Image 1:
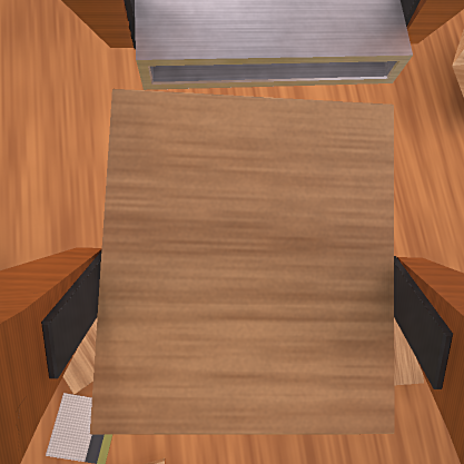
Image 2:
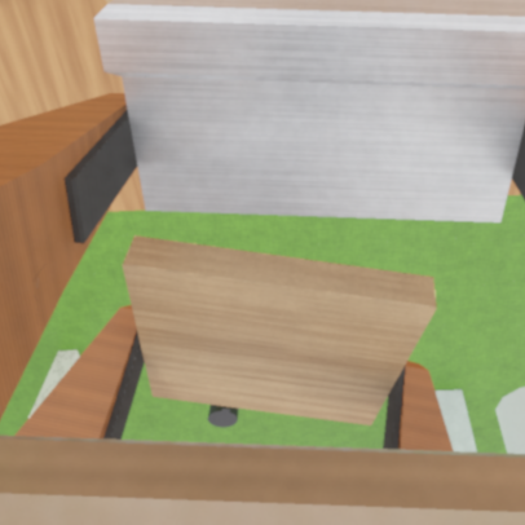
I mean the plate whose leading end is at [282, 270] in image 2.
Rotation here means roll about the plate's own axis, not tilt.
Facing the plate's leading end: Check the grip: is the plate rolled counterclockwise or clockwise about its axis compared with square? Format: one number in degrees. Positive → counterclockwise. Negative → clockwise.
+4
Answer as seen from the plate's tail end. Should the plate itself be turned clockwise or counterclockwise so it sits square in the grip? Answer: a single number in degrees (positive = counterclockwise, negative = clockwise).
+4
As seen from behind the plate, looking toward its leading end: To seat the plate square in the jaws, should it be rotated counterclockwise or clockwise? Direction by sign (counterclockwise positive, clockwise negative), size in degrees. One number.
+4
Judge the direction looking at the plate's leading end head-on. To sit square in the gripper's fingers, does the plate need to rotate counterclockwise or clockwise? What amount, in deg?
Clockwise, 4 deg
